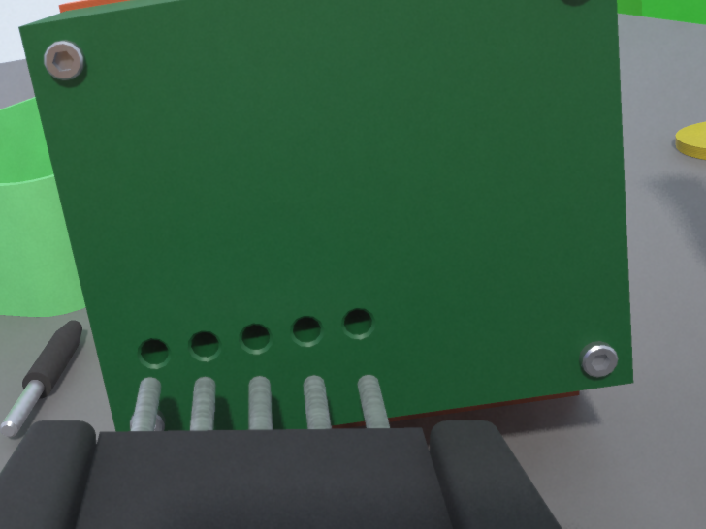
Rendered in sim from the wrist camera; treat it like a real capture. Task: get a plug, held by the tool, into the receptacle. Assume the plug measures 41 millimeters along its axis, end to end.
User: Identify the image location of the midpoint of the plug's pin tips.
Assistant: (259, 385)

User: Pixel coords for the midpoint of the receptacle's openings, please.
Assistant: (255, 338)

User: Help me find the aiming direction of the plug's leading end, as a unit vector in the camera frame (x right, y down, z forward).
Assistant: [-0.02, -0.36, 0.93]

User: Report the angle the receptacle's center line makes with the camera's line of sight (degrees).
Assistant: 28°

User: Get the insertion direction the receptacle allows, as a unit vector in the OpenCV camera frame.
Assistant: [0.00, -0.26, 0.96]

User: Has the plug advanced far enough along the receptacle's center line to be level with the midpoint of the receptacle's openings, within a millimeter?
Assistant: no

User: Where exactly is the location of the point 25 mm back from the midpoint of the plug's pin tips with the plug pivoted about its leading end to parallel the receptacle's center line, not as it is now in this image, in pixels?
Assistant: (258, 499)

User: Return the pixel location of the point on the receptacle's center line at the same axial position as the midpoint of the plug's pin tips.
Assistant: (255, 362)

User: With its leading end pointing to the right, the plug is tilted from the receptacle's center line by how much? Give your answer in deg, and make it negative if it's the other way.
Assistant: -1

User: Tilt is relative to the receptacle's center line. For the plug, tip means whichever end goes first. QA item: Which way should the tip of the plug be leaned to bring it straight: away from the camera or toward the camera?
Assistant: The tip should be leaned 6° away from the camera.

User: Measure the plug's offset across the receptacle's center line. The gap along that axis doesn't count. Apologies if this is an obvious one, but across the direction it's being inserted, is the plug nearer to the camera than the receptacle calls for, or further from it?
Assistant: further

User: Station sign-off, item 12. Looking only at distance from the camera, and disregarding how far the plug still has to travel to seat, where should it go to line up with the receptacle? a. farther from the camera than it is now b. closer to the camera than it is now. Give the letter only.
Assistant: b

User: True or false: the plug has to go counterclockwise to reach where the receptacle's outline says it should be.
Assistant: True.

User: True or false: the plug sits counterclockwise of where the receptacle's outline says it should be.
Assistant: False.
